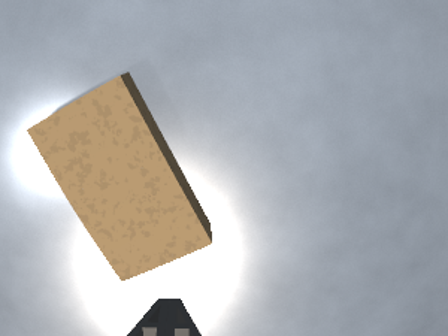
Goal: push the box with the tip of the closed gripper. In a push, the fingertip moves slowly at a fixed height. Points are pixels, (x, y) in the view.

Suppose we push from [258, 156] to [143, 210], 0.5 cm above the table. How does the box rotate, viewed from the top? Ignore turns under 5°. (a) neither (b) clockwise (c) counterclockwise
b
